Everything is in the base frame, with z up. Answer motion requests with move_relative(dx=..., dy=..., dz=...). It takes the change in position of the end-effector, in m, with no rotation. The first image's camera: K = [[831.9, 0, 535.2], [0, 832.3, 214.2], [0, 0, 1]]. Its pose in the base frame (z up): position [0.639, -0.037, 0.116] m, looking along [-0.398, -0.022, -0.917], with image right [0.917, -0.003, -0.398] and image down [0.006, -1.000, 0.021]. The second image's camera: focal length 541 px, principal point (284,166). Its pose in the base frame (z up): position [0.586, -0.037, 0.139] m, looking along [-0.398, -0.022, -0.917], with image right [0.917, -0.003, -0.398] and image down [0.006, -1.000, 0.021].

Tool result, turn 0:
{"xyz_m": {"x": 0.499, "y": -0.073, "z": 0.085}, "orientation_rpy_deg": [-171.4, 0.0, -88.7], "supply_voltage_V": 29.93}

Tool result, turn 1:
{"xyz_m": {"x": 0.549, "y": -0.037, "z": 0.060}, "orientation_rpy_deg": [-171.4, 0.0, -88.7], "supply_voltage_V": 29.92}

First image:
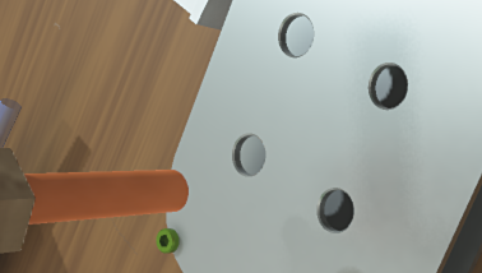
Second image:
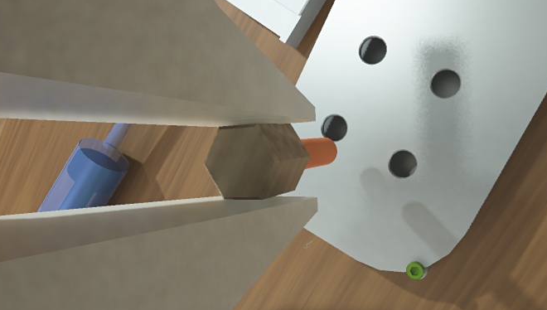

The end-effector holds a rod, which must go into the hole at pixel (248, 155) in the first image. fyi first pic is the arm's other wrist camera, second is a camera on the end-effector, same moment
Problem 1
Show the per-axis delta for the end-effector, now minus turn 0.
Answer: {"x": 0.050, "y": 0.036, "z": -0.025}

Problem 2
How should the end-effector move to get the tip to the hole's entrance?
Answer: move_relative(dx=-0.004, dy=0.006, dz=-0.018)
